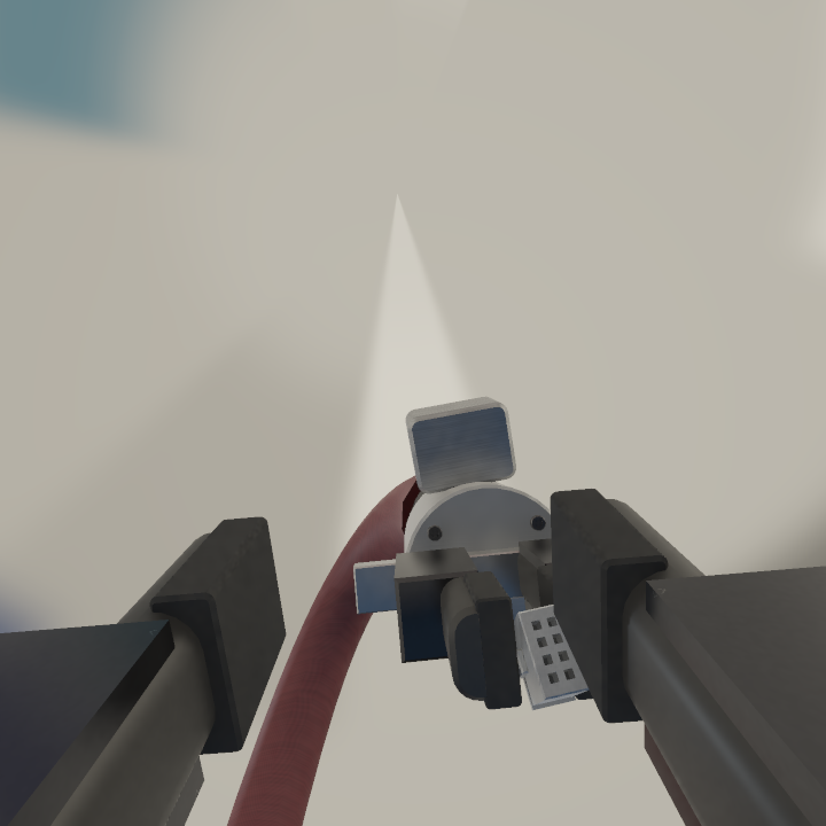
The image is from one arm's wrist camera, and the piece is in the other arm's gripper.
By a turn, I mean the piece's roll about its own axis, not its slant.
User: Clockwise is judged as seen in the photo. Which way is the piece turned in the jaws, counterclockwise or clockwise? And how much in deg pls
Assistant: counterclockwise, 6 degrees
